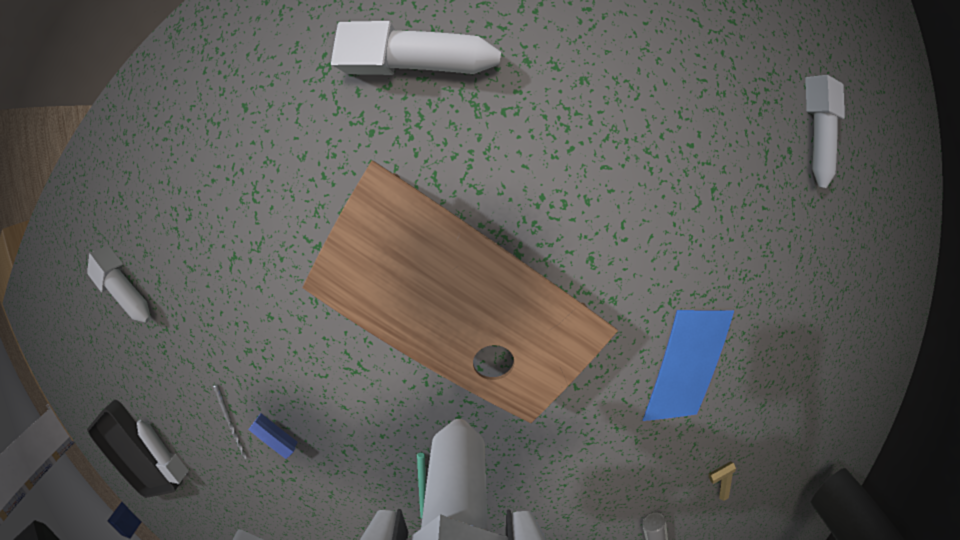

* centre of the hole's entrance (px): (493, 363)
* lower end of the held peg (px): (459, 424)
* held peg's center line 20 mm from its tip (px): (456, 478)
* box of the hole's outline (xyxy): [472, 345, 514, 379]
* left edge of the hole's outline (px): (472, 363)
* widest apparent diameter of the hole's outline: 42 px
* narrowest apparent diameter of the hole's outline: 35 px
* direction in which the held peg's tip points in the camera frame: [-0.01, -0.31, 0.95]
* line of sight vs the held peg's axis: 43°
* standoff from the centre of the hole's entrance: 31.8 mm
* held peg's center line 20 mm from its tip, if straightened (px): (456, 478)
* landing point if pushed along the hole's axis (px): (462, 364)
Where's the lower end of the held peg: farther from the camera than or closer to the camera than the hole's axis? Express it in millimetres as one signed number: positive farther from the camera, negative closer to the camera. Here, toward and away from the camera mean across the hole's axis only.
0.6
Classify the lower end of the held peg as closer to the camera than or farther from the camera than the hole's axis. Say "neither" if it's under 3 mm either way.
neither
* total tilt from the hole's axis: 0°
